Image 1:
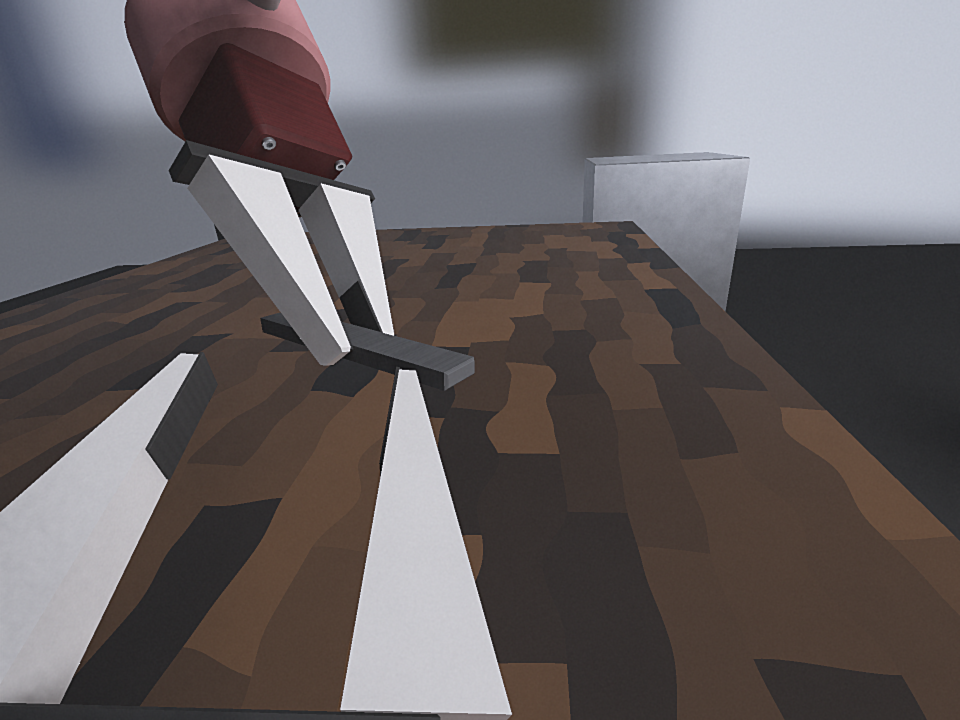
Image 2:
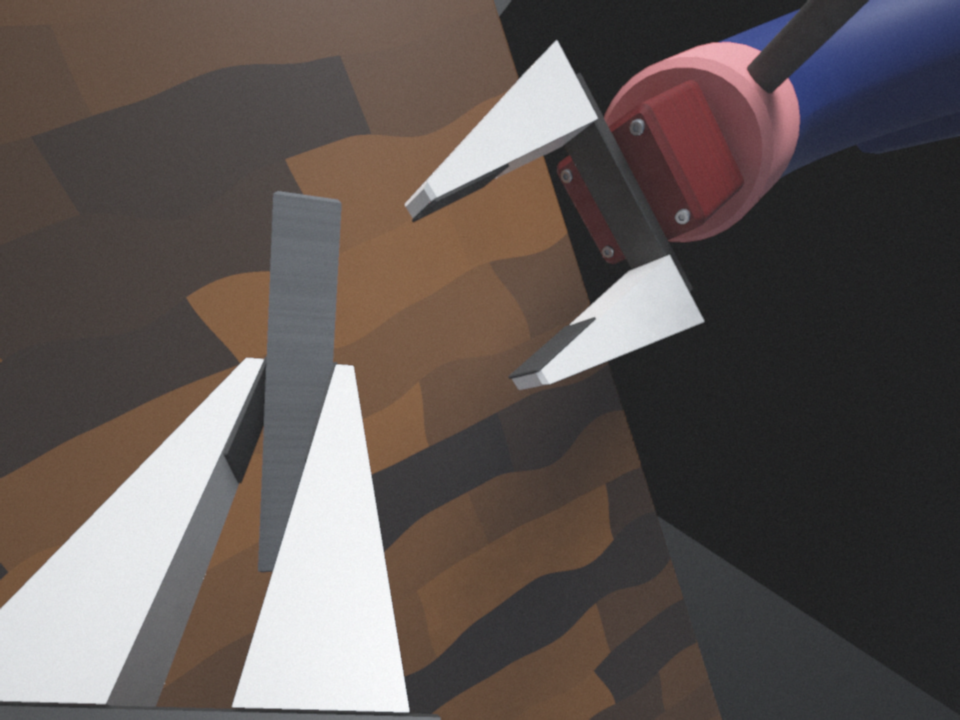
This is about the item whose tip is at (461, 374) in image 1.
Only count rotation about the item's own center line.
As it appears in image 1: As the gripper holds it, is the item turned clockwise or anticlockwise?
Anticlockwise
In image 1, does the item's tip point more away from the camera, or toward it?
Toward
